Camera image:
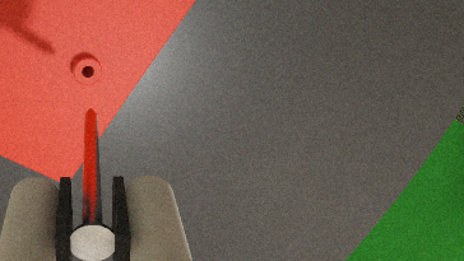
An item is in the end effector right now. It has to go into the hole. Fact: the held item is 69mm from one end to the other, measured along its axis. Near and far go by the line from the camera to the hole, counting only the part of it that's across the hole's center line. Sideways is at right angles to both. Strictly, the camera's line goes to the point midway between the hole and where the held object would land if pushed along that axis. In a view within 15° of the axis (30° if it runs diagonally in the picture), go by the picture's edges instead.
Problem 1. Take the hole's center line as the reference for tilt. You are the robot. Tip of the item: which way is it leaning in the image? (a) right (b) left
a

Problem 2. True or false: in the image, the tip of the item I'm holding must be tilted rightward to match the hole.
False

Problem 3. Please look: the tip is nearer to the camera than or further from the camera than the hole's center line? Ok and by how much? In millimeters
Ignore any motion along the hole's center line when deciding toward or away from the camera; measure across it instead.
2.0 mm further

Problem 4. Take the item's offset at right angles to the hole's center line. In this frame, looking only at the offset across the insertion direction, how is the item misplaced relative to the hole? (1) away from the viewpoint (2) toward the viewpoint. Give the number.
1

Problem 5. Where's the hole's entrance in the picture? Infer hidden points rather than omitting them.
[88, 71]

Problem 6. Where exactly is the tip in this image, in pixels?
[90, 108]

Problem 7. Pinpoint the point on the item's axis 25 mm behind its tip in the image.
[91, 142]

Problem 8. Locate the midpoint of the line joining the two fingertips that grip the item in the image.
[92, 208]

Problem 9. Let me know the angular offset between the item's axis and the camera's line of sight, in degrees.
22.9

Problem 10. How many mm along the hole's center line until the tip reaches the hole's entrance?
29.4 mm
